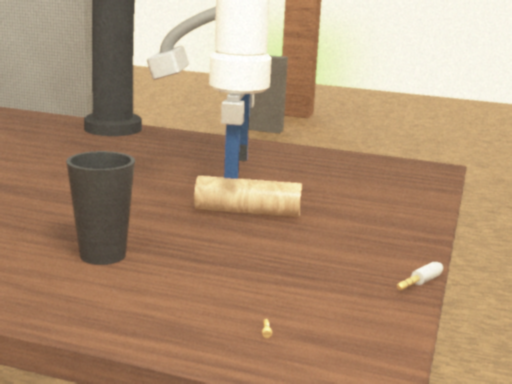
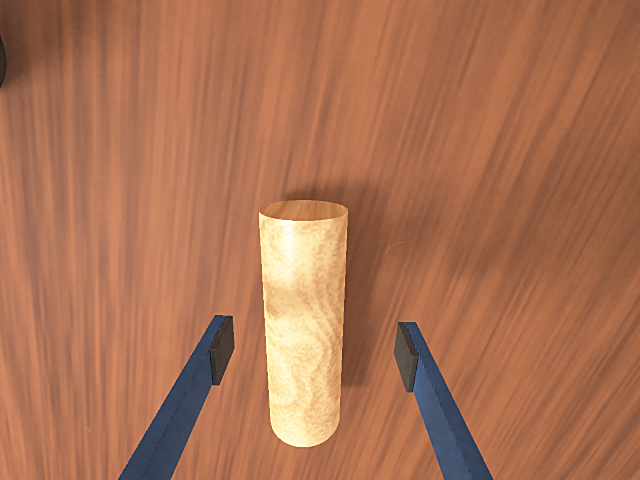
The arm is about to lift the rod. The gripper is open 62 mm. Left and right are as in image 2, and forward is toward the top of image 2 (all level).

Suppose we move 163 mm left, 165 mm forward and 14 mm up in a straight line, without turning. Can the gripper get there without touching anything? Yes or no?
No
